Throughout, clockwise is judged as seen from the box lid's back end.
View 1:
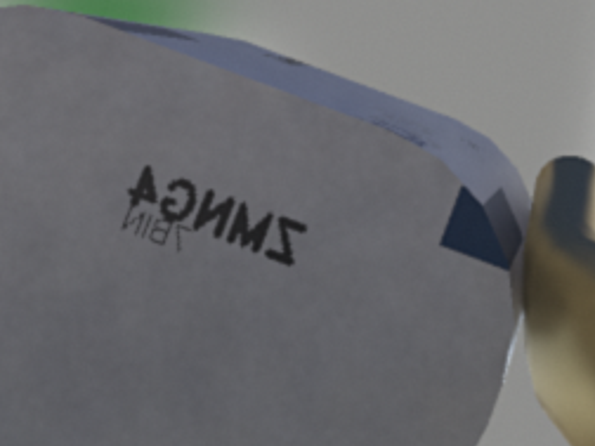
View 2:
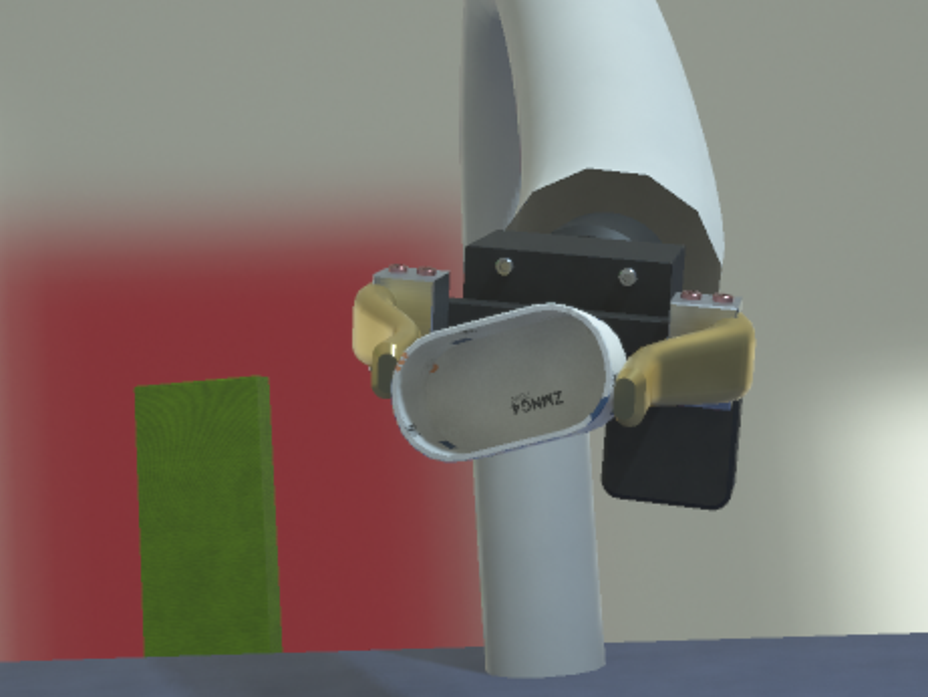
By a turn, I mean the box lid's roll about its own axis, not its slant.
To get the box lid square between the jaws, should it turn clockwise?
no
